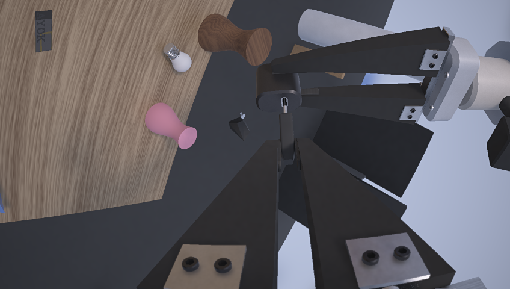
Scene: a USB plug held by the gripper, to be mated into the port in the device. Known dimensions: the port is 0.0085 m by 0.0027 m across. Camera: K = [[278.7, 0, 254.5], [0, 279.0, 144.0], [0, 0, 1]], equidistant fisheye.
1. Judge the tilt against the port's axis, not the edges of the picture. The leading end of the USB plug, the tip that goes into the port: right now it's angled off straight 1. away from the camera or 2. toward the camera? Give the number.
2

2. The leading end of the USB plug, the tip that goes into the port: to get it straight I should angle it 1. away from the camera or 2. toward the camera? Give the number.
1

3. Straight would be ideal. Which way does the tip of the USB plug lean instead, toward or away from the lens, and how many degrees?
Toward the lens, 6°
